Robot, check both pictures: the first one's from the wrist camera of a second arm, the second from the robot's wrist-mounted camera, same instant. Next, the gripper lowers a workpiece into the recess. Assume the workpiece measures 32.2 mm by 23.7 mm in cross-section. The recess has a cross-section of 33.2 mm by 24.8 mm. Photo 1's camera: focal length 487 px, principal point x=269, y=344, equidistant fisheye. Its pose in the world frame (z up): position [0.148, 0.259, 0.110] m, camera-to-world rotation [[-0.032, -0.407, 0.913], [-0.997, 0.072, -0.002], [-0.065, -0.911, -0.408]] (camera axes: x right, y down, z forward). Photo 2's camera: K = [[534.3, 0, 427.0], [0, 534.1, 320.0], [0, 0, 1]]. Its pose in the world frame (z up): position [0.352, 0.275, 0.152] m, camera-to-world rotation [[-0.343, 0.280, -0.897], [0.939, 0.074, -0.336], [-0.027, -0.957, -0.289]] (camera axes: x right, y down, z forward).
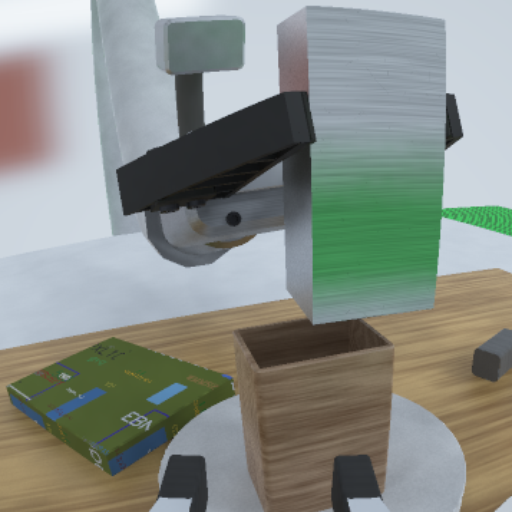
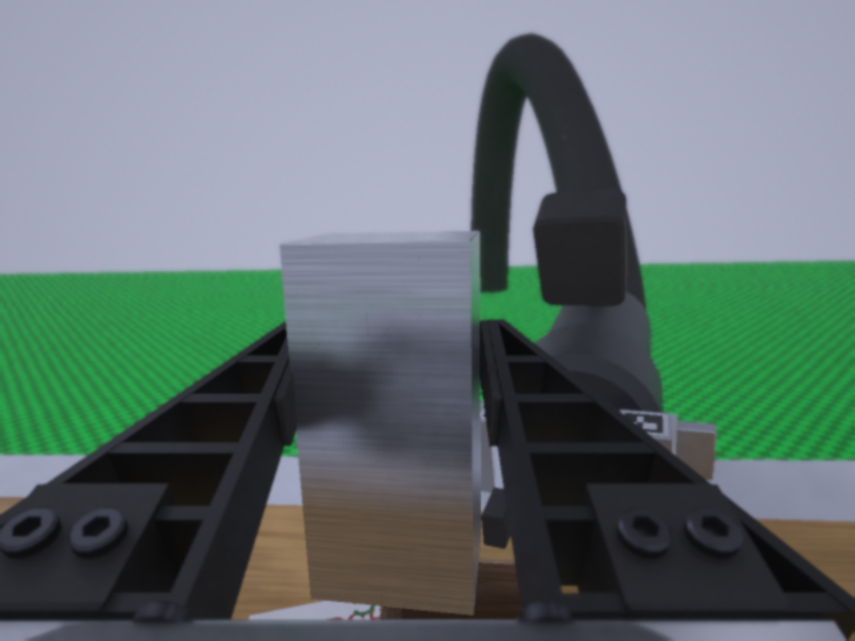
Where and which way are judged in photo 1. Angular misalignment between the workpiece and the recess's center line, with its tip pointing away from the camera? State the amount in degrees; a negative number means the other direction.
+3
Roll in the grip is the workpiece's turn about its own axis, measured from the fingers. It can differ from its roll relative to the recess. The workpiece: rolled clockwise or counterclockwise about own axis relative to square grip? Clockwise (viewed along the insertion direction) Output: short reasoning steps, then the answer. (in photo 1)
Across its tip, its midline runs from x=298, y=306 to x=411, y=292
Square in the fingers, that would run from x=302, y=310 to x=406, y=289
So it's rolled about 9° clockwise
Answer: clockwise
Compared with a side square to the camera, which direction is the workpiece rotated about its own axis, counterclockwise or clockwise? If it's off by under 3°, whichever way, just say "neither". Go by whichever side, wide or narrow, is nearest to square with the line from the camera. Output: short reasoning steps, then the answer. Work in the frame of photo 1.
Across its tip, its midline runs from x=298, y=306 to x=411, y=292
Square to the camera, that would run from x=296, y=296 to x=418, y=301
So it's rolled about 23° counterclockwise
Answer: counterclockwise
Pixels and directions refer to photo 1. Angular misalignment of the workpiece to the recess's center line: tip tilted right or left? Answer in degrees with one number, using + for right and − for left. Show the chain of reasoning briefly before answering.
Tip at x=357, y=298
50 mm back along its center line: x=359, y=102
If it were straight, that would be at x=352, y=102
The difference has a component of 6.6 px right
At about 4.24 px/mm, that's 6.6 / 4.24 = 1.6 mm
Its tail end leans asin(1.6 / 50) = 2° that way, so its tip points left
Answer: -2
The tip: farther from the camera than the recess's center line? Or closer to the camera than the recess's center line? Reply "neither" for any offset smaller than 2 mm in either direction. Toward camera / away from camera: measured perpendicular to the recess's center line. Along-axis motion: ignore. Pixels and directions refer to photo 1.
farther
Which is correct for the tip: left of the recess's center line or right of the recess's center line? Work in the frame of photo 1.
right
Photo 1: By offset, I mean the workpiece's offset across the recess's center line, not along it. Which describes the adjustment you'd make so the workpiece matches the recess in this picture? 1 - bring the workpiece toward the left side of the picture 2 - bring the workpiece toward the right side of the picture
1
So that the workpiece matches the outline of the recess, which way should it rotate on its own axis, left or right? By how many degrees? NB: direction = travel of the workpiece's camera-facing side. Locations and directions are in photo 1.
right, 2°
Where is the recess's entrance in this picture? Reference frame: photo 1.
x=310, y=337
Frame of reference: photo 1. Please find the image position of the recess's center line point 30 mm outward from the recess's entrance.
x=305, y=221
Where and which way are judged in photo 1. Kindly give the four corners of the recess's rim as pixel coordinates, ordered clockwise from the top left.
x=237, y=330, x=349, y=312, x=389, y=344, x=259, y=368
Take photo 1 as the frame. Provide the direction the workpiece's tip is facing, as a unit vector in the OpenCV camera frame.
[0.04, 0.89, 0.46]
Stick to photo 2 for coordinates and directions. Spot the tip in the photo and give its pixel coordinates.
x=402, y=566
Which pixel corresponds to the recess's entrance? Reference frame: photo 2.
x=466, y=602
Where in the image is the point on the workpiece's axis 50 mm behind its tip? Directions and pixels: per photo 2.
x=392, y=341
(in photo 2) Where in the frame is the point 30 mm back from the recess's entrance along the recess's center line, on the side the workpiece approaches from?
x=465, y=482
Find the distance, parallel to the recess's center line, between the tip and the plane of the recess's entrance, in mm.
8.5 mm
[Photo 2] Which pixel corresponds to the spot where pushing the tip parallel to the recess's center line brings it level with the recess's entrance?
x=404, y=598
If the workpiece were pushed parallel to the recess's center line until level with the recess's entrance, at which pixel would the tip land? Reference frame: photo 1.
x=357, y=328
